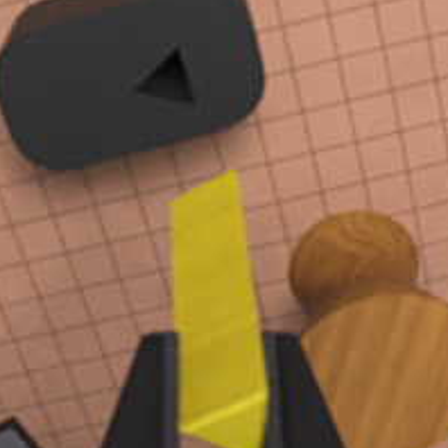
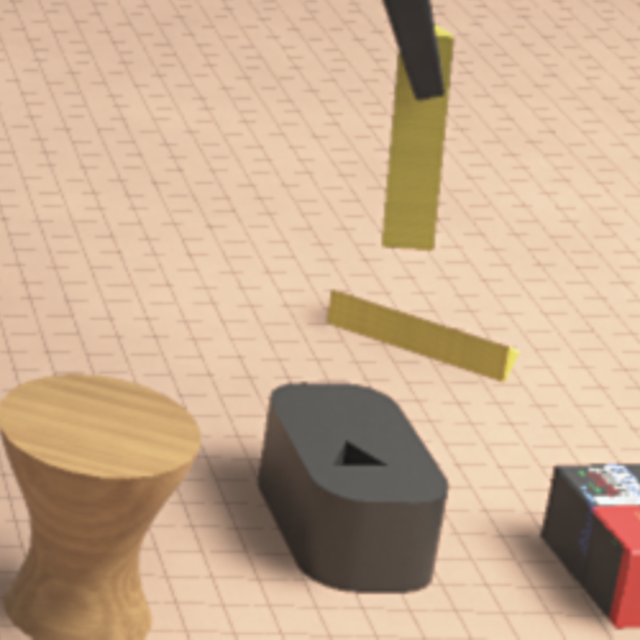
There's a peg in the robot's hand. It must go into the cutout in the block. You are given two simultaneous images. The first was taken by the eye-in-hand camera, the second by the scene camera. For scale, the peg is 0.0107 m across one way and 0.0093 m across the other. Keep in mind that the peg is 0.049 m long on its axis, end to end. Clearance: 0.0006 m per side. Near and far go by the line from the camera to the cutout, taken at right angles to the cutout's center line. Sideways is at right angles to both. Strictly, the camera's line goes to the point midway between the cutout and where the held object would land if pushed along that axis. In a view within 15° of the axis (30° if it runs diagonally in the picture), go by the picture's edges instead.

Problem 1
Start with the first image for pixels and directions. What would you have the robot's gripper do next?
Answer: Tilt the peg's tail end 4° towards the camera, pivoting on its tip. Twist it 17° counterclockwise, as seen from its tail end. Shift the peg 6.9 mm left and 2.5 mm away from the camera. Then push it straight in.

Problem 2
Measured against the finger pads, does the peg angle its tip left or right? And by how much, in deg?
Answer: 1° left
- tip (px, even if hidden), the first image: (213, 198)
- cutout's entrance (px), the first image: (169, 81)
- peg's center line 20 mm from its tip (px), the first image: (221, 276)
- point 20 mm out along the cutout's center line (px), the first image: (168, 120)
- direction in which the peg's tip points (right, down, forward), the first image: [-0.02, -0.50, 0.87]
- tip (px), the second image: (406, 244)
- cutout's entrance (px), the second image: (356, 457)
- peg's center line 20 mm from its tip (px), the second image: (414, 158)
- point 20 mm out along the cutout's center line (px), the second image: (368, 378)
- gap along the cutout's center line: 56.5 mm
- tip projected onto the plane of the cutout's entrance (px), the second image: (369, 474)
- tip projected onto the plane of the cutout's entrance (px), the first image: (204, 68)
